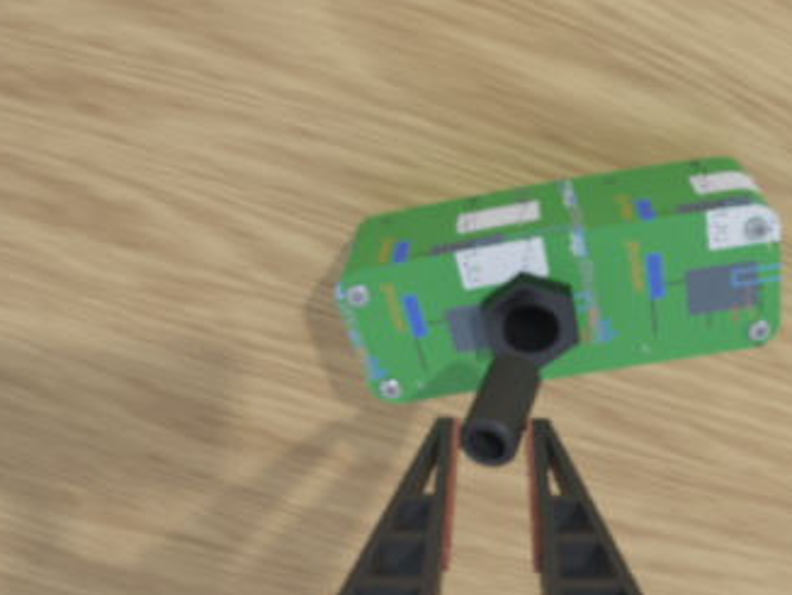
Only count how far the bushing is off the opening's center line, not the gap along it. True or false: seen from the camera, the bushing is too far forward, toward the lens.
False
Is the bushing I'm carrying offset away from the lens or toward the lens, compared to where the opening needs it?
It's offset away from the lens.
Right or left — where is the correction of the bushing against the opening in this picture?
Right
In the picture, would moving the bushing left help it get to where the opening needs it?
No
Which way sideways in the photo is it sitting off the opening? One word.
left
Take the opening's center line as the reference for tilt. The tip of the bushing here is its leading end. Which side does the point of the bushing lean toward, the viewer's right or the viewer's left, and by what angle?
The viewer's right, 14°
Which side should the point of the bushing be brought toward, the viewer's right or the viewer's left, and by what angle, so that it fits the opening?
The viewer's left, 14°
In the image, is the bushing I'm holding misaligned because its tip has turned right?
Yes
